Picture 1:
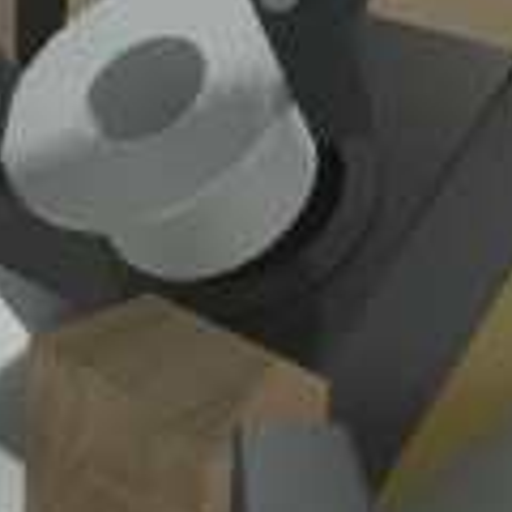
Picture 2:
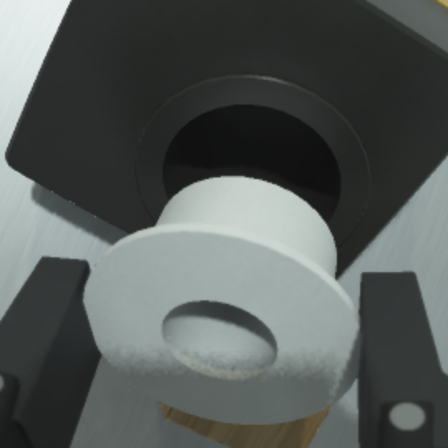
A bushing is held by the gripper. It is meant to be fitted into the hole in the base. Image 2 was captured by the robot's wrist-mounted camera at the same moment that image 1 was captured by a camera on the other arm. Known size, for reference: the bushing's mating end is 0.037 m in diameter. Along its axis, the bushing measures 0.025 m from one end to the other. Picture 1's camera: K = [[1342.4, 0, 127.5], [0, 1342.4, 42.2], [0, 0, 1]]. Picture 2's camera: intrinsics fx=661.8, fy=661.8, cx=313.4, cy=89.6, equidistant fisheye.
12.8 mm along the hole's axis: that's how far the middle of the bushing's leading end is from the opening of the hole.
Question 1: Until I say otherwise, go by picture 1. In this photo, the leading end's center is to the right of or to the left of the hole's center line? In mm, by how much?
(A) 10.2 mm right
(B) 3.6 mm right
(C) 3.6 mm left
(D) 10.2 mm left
C

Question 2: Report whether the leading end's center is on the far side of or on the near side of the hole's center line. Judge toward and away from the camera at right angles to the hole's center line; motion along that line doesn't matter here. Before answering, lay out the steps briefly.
Picture 1: leading end at (209, 182), hole at (238, 190)
Picture 2: leading end at (244, 252), hole at (250, 184)
Let g be the gap along the axis, d the offset away from picture 1's camera, and s the offset to the right in picture 1
s ≈ -3.6 mm
In picture 1 it looks 3.3 mm out along the axis: 0.67 g + 0.74 d + 0.01 s = 3.3
In picture 2 it looks 13.7 mm out along the axis: 0.58 g - 0.65 d - 0.49 s = 13.7
Solving: g = 12.7 mm, d = -7.0 mm
Answer: near side

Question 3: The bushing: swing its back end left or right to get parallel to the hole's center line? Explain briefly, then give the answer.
Leading end at (209, 182)
20 mm back along its center line: (157, 106)
If it were straight, that would be at (166, 104)
The difference has a component of 8.9 px left
At about 6.51 px/mm, that's 8.9 / 6.51 = 1.4 mm
Its back end leans asin(1.4 / 20) = 4° that way, so its leading end points right
Answer: right
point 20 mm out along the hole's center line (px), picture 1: (199, 117)
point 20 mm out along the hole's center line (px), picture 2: (239, 245)
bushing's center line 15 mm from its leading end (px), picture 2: (229, 304)
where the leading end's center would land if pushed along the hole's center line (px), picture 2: (251, 214)
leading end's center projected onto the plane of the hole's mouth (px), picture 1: (235, 227)

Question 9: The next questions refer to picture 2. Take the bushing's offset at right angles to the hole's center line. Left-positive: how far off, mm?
-1.3 mm

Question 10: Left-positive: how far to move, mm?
1.3 mm
